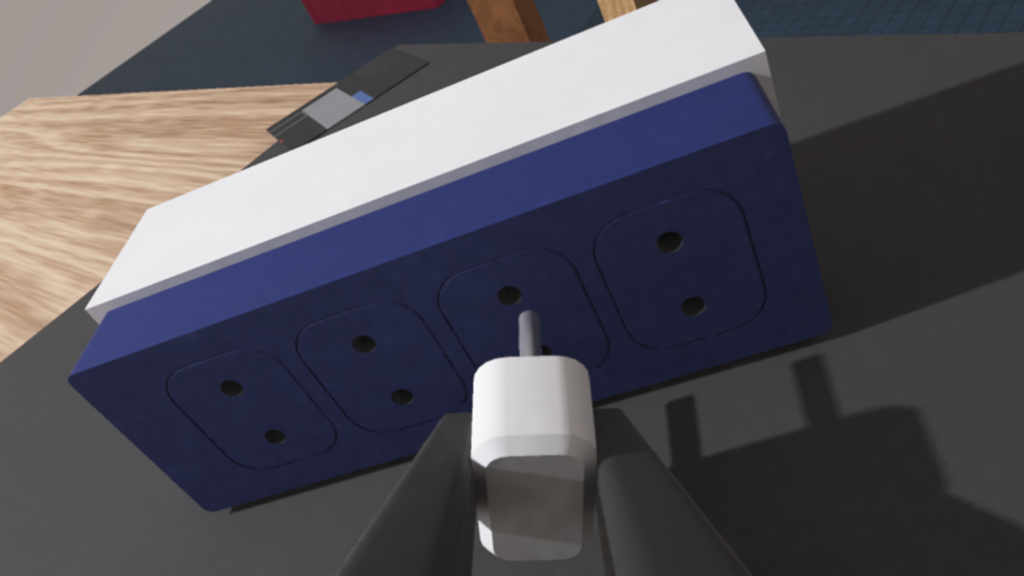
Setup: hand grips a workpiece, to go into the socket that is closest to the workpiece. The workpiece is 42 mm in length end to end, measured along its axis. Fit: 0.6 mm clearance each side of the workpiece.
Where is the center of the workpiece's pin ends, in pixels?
x=530, y=347

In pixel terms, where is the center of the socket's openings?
x=525, y=325

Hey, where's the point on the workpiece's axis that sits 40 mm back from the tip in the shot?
x=535, y=502

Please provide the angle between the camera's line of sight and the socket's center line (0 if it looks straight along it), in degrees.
40.9°

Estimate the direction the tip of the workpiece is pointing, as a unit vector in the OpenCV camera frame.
[-0.01, -0.67, 0.75]

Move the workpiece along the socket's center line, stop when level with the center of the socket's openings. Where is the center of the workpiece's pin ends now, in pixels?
x=529, y=325

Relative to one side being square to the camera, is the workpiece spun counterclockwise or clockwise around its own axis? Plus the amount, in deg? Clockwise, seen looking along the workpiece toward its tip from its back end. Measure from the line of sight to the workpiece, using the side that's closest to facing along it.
0.0°

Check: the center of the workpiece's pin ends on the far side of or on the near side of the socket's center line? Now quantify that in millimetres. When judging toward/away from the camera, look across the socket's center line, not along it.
far side, 0.1 mm

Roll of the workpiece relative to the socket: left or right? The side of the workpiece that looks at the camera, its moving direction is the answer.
right

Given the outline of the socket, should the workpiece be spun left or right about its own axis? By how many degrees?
left, 20.8°

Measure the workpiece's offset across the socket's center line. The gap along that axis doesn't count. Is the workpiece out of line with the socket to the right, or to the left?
right

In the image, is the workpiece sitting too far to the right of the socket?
Yes

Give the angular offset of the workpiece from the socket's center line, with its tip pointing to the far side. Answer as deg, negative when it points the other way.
-2.9

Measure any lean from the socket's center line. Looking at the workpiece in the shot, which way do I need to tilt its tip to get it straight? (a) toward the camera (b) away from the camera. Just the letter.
b
